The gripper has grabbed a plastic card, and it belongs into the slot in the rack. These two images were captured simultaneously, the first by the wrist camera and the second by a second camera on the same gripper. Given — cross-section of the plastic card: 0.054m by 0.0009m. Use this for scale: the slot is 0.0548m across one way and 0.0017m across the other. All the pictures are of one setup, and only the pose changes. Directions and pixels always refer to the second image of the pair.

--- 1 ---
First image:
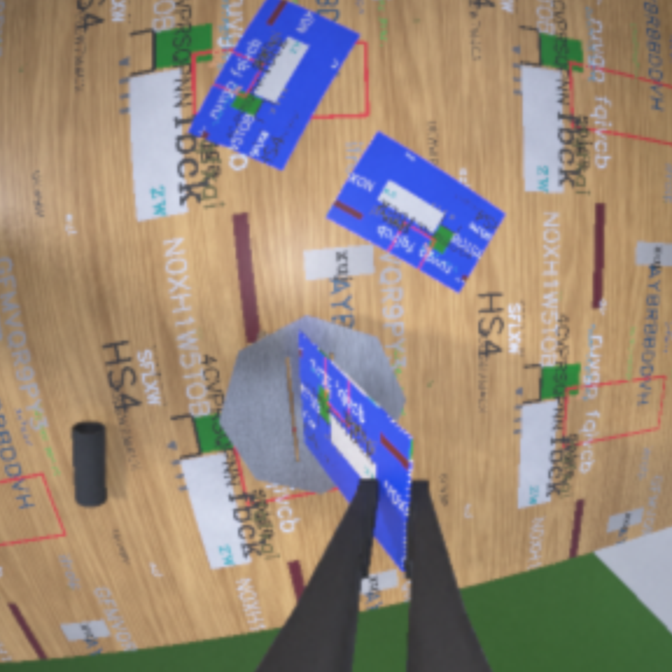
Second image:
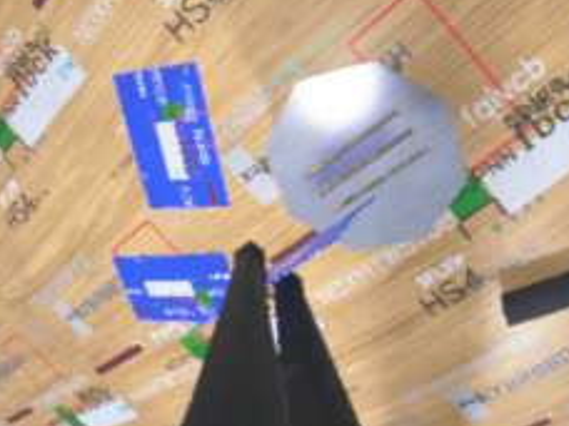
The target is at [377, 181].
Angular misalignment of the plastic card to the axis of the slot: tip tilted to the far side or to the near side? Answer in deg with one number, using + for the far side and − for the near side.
18.1

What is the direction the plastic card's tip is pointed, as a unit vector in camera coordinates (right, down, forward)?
[0.37, -0.01, 0.93]

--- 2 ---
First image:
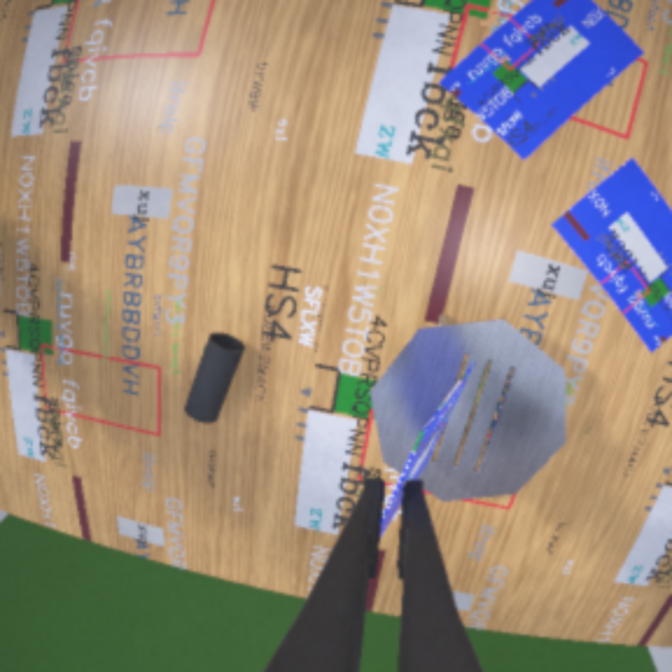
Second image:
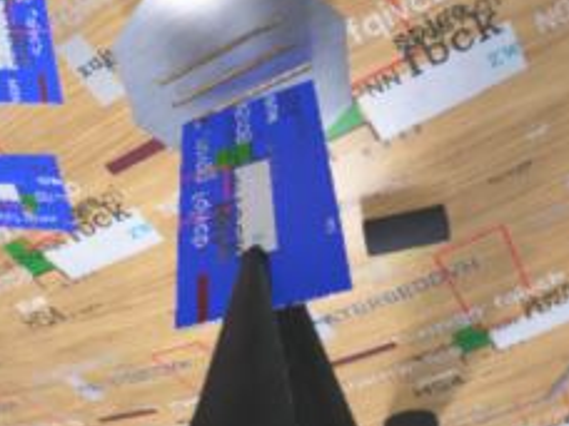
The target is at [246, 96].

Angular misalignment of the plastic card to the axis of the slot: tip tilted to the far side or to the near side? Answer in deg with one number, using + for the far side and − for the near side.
-12.0

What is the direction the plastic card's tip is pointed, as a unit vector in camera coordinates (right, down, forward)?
[-0.03, -0.71, 0.71]

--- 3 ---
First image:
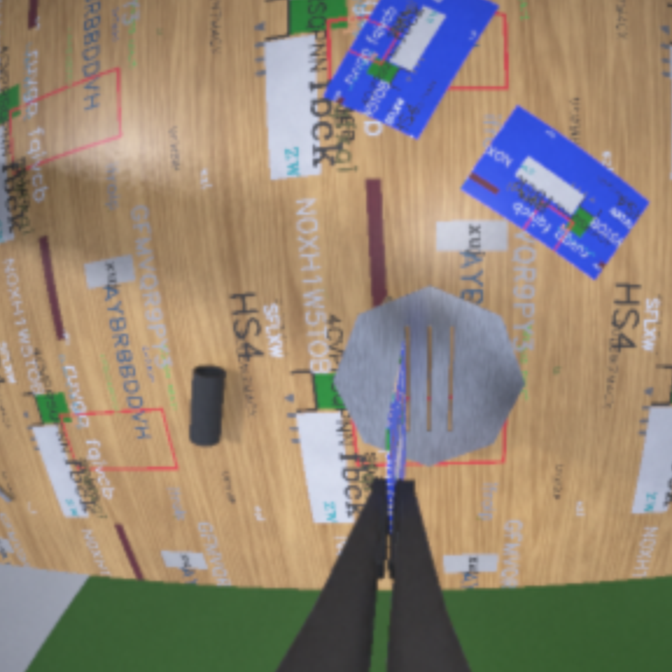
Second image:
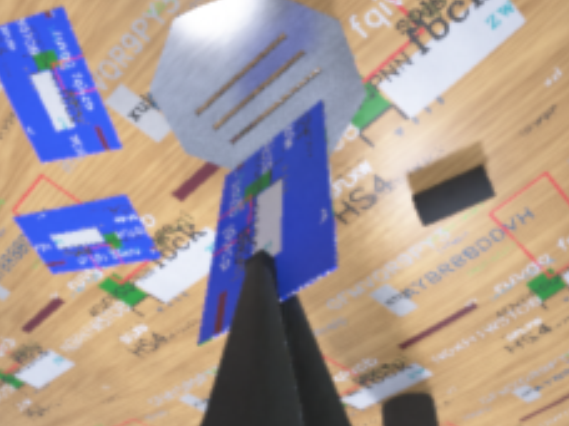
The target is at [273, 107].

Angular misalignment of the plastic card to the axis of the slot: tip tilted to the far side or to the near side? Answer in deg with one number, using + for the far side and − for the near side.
0.0

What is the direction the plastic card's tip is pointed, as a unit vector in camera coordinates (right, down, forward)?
[0.09, -0.53, 0.84]

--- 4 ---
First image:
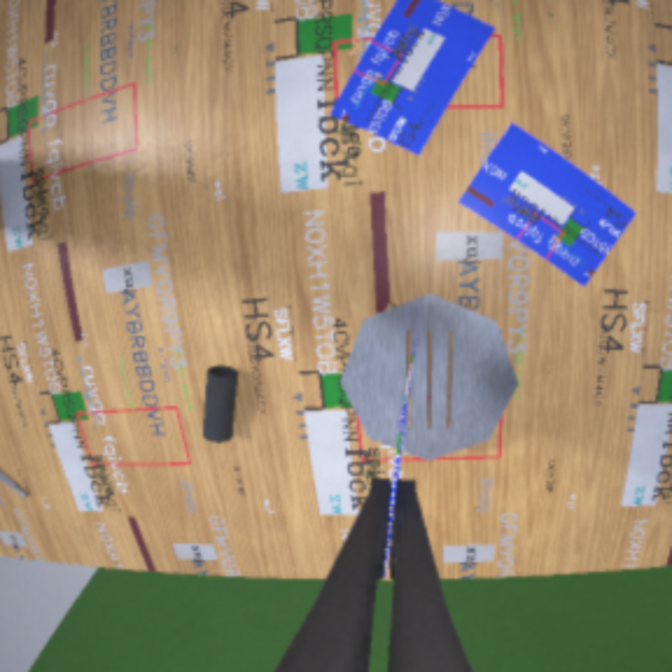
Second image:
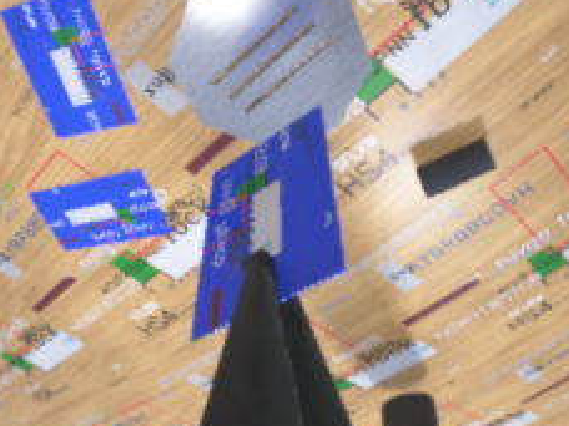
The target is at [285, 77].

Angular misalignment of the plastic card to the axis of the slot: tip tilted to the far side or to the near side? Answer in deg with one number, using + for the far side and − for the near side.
0.7

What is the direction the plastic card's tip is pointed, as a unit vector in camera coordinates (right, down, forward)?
[0.05, -0.52, 0.85]

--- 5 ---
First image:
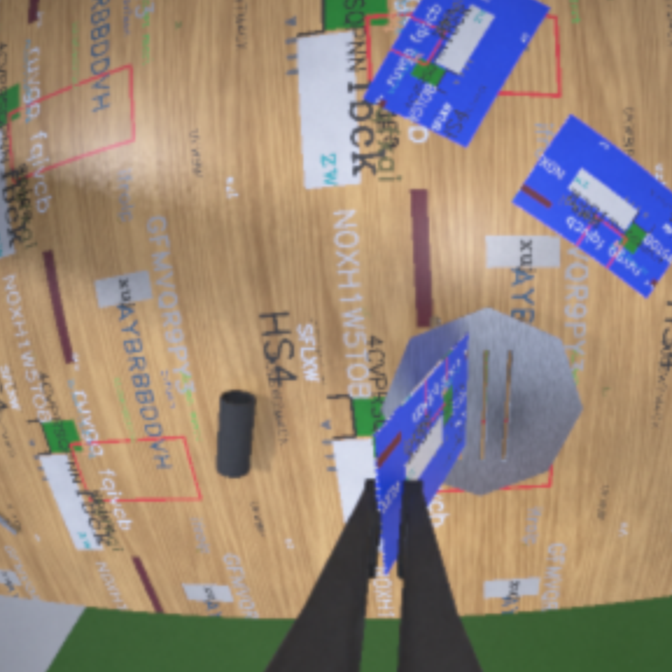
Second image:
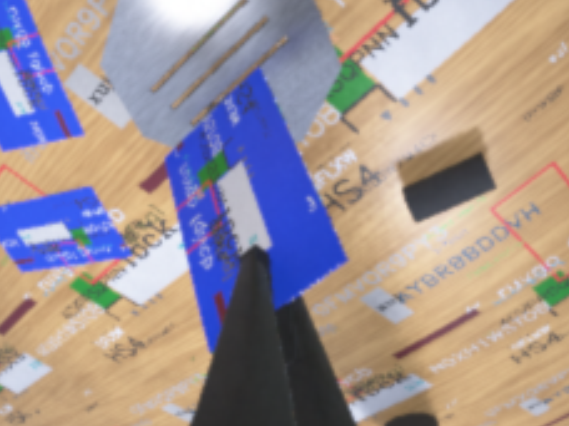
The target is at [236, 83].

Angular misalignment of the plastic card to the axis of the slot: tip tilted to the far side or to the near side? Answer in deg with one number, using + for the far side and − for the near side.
-6.4

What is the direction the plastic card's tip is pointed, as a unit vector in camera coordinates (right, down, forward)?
[-0.23, -0.66, 0.72]

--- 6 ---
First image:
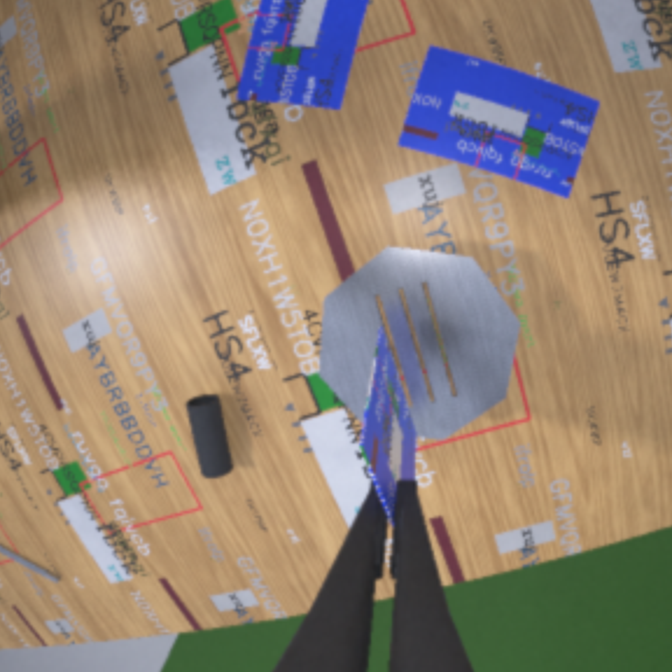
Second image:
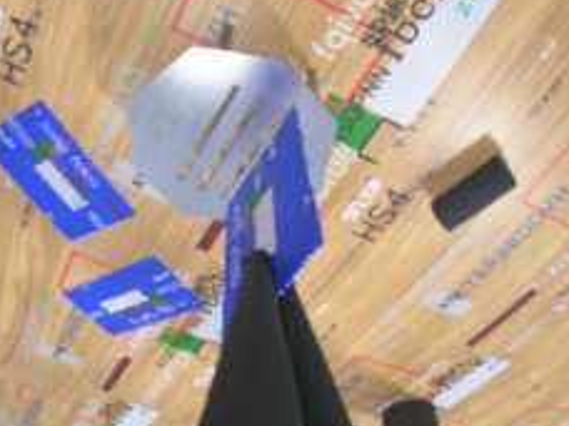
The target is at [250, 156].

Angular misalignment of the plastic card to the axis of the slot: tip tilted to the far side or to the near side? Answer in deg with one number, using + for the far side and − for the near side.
7.2

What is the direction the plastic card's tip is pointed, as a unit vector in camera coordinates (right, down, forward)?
[0.02, -0.44, 0.90]
